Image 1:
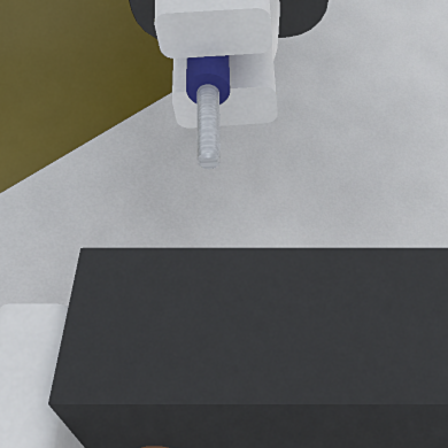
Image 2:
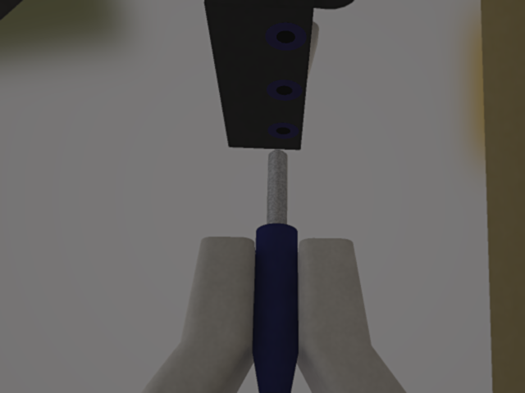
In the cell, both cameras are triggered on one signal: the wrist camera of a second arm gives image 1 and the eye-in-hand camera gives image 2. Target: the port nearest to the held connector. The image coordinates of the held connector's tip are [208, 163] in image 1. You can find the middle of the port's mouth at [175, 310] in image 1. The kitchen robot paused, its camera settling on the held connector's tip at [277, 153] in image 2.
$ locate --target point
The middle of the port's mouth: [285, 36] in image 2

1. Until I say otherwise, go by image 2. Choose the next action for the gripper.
Swing the held connector's tail end 5 degrees to the far side, pivoting on its tip. Move the held connector 3 mm to the near side. Then guide it straight in.
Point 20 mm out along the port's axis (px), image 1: [188, 203]
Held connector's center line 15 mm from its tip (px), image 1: [208, 102]
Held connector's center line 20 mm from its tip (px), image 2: [276, 241]
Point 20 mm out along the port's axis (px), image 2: [282, 112]
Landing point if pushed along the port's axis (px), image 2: [283, 45]
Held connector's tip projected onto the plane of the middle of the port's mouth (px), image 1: [193, 308]
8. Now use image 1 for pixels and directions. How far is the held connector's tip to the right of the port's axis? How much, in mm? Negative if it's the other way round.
3
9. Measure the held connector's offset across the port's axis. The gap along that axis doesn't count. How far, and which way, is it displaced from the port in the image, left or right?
3 mm right
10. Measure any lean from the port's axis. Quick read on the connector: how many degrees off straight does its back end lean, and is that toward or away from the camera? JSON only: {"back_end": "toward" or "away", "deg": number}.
{"back_end": "away", "deg": 3}
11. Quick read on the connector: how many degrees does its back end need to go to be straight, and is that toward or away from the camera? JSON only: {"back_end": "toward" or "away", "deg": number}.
{"back_end": "toward", "deg": 3}
